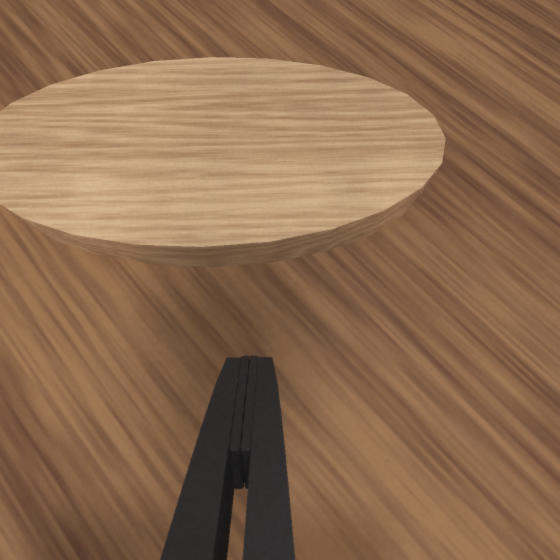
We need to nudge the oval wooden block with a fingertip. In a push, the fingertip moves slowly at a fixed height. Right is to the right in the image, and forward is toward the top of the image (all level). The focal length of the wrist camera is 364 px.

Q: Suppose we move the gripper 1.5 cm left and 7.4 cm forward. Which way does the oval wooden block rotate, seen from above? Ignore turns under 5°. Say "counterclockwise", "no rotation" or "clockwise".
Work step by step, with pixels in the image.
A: The push goes from [251, 373] to [214, 169].
In the image, it goes mostly up.
The center of mass is at [211, 160].
The push's line passes through the center of mass.
Pushing up, through the center of mass, slides it with almost no turn.
Answer: no rotation

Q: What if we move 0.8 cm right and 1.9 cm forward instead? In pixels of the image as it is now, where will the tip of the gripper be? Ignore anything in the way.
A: [275, 314]

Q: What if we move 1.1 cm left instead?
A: [216, 373]

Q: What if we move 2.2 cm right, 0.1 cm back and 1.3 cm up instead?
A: [327, 376]

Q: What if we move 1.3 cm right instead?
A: [292, 373]
